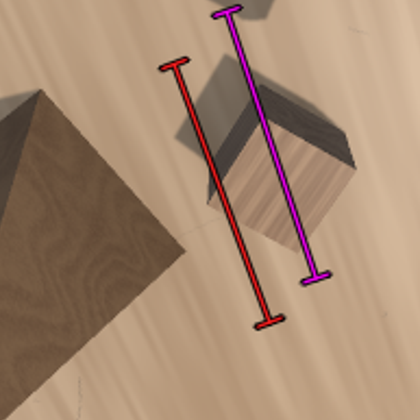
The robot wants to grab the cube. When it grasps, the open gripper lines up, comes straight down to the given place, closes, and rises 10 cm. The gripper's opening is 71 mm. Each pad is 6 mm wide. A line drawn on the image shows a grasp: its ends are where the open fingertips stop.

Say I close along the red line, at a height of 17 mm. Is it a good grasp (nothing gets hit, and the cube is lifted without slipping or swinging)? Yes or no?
No
